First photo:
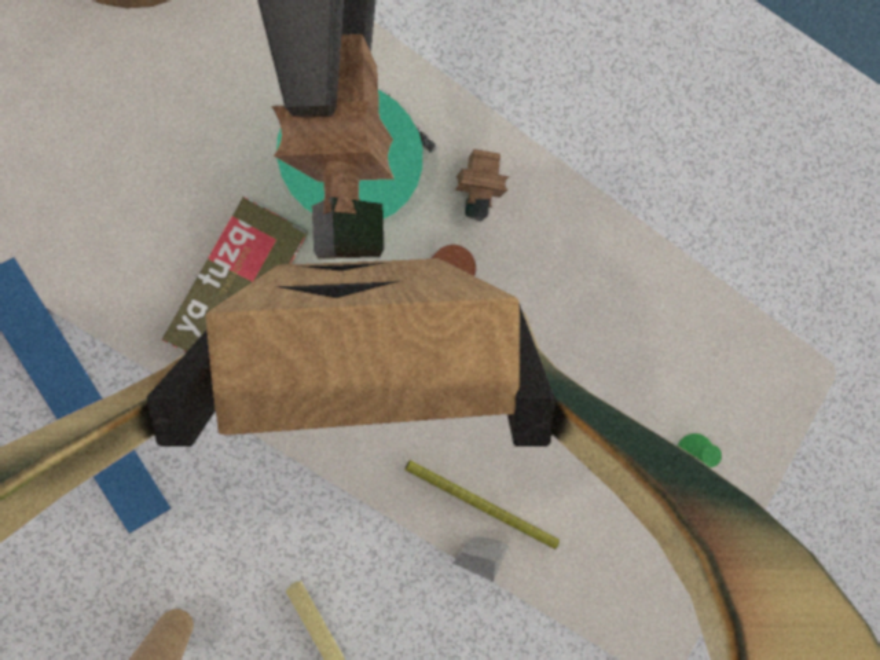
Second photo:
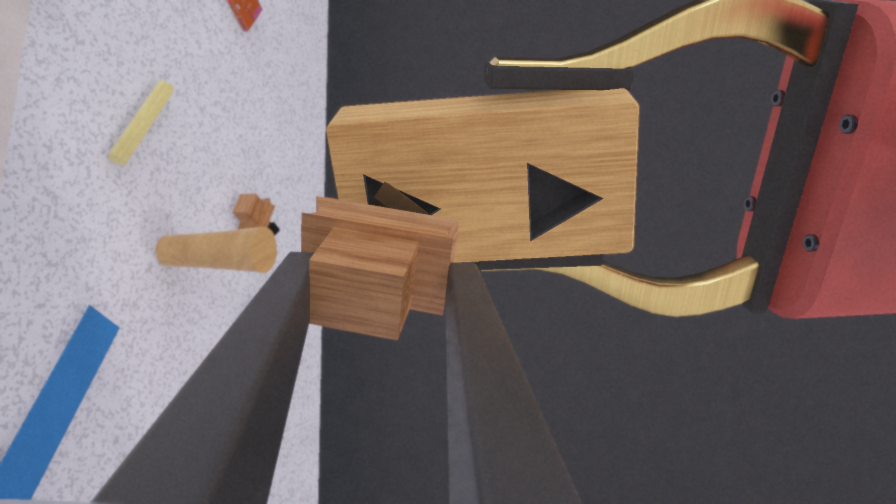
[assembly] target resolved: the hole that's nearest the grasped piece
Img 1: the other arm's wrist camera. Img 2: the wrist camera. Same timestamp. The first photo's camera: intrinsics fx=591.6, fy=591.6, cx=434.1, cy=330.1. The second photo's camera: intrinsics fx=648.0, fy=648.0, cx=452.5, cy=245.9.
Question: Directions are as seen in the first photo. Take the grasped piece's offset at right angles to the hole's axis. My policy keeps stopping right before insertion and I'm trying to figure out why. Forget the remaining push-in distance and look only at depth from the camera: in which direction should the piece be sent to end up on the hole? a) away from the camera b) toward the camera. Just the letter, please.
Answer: a
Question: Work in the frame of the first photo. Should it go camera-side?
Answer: No.
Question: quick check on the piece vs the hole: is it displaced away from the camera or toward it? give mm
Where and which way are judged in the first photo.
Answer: toward the camera, 3 mm
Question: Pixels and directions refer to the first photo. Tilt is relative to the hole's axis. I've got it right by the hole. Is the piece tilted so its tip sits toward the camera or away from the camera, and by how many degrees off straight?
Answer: Tip toward the camera, 6°
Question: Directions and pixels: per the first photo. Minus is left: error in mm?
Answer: 1 mm
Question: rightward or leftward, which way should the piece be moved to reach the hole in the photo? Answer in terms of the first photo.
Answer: leftward
